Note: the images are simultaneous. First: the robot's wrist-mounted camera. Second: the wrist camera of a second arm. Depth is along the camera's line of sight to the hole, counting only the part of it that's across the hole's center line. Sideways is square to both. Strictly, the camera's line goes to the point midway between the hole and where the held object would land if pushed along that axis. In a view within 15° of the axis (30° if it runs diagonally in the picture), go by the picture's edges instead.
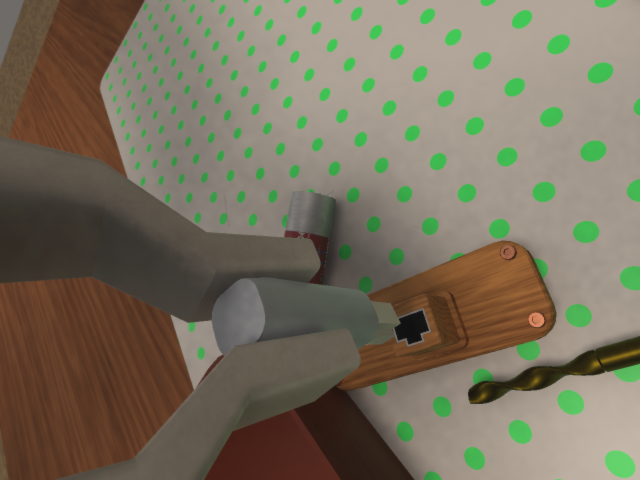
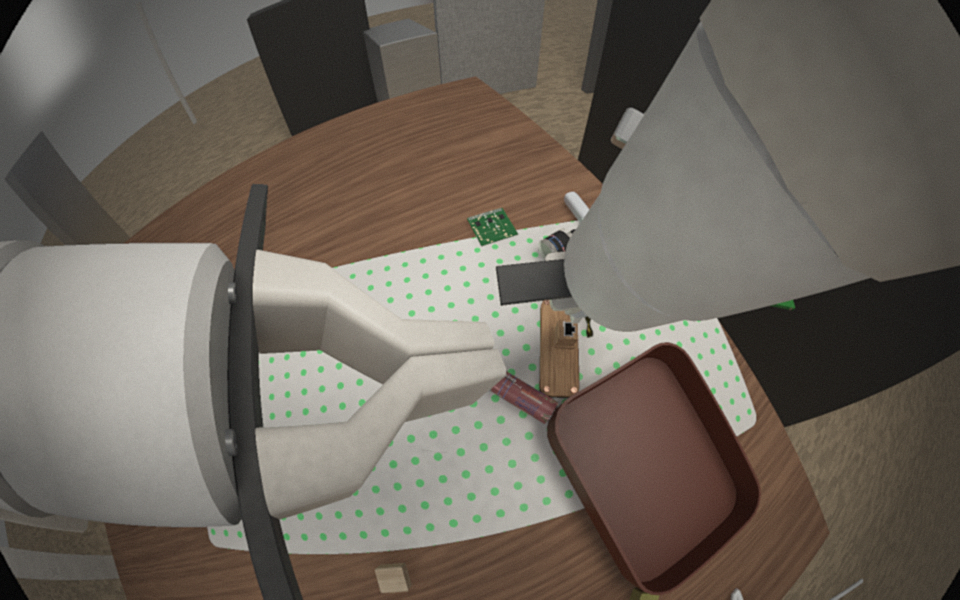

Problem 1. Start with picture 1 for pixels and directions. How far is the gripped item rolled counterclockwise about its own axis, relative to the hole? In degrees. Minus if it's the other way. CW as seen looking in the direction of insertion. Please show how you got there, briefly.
Across its tip, its midline runs from [374, 309] to [387, 336]
Matched to the hole, that would run from [376, 308] to [385, 337]
So it's rolled about 11° counterclockwise
=> 11

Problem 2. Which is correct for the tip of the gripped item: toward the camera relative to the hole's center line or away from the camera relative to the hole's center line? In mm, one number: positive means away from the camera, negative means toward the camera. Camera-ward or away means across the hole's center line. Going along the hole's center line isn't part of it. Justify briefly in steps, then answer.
Picture 1: tip at [380, 323], hole at [410, 325]
Picture 2: tip at [573, 316], hole at [568, 329]
Let g be the gap along the axis, d the offset away from picture 1's camera, and s the offset downward in picture 1
s ≈ -0.7 mm
In picture 1 it looks 8.4 mm out along the axis: 0.45 g + 0.89 d = 8.4
In picture 2 it looks 10.3 mm out along the axis: 0.46 g - 0.87 d + 0.16 s = 10.3
Solving: g = 20.7 mm, d = -1.0 mm
=> -1.0

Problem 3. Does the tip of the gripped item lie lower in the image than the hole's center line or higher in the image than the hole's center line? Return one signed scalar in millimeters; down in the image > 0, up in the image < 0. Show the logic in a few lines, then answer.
Tip at [380, 323], hole at [410, 325]
Gap along the axis ≈ 20.7 mm
Pushed straight in, it lands at [413, 323]
Its miss has a component of 2.1 px up in the image
Scale that way ≈ 3.07 px/mm
Offset = 2.1 / 3.07 = 0.7 mm
=> -0.7
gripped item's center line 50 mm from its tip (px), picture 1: [253, 318]
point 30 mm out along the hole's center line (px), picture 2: [577, 313]
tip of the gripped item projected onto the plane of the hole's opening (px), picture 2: [568, 327]
